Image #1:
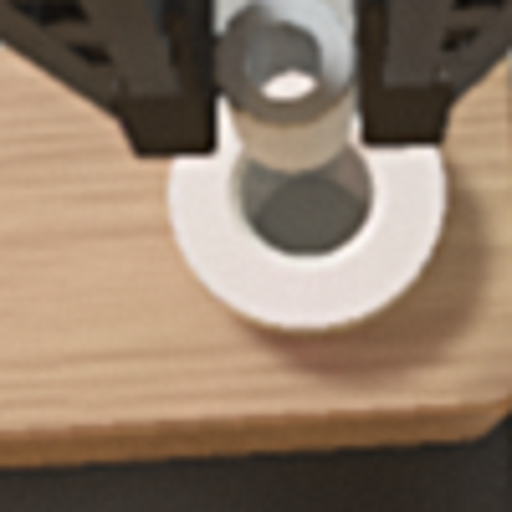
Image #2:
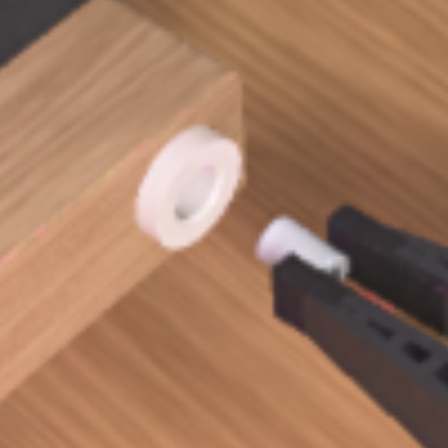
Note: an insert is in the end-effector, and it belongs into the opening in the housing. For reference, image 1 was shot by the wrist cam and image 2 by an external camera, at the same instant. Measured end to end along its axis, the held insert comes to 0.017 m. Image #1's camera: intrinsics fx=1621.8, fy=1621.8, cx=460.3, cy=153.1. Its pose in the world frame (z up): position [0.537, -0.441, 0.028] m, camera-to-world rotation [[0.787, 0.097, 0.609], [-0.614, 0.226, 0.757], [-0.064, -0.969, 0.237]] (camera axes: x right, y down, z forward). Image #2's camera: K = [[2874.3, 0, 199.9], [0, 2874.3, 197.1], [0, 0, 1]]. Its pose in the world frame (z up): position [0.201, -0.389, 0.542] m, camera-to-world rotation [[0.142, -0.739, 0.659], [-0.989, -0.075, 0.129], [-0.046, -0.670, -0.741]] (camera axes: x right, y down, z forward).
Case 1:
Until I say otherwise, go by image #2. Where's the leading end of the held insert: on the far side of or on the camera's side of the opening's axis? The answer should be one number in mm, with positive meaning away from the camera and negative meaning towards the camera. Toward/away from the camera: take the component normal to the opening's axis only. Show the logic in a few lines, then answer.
Image #2: tip at (274, 238), opening at (199, 194)
Image #1: tip at (293, 108), opening at (307, 190)
Let g be the gap along the axis, d the offset away from image #2's camera, and s the offset downward in image #2
s ≈ -0.7 mm
In image #2 it looks 19.0 mm out along the axis: 0.88 g + 0.48 d = 19.0
In image #1 it looks 7.3 mm out along the axis: 0.22 g - 0.85 d - 0.47 s = 7.3
Solving: g = 22.8 mm, d = -2.3 mm
Answer: -2.3
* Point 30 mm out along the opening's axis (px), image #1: (298, 111)
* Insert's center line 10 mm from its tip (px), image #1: (288, 80)
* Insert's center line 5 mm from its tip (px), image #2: (291, 250)
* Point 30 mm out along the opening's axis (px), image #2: (300, 259)
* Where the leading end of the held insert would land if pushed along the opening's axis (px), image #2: (197, 189)
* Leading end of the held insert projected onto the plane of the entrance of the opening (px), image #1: (300, 168)

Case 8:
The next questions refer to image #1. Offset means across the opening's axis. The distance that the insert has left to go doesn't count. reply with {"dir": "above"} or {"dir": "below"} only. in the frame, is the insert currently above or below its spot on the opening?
{"dir": "above"}

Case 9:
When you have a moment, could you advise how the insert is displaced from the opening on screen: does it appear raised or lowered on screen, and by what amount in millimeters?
Raised, 2.2 mm
